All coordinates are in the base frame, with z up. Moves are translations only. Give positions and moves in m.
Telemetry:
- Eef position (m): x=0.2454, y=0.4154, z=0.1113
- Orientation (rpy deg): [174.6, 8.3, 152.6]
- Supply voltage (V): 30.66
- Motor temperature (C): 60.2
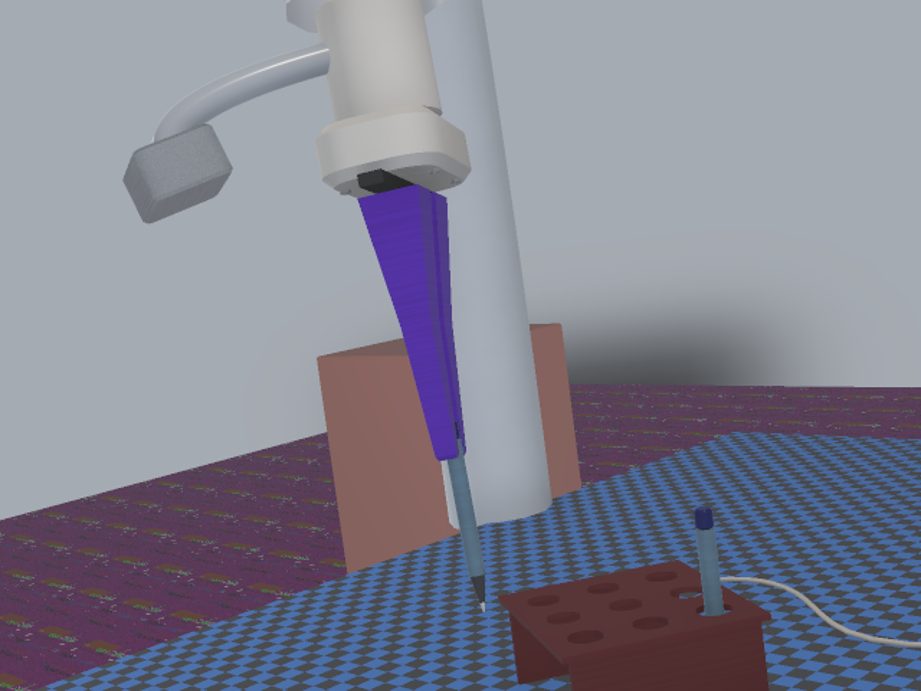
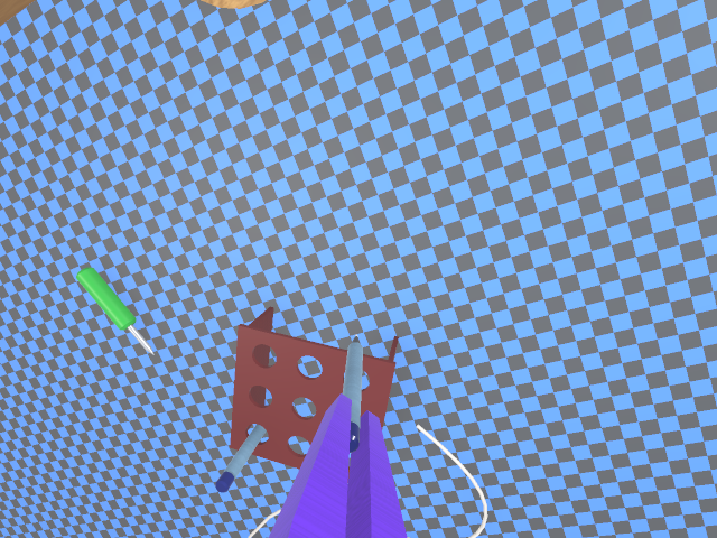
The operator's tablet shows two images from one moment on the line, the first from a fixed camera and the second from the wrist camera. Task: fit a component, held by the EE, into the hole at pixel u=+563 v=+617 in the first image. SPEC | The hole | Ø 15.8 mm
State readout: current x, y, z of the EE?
x=0.2454, y=0.4154, z=0.1113
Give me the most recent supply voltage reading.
30.66 V
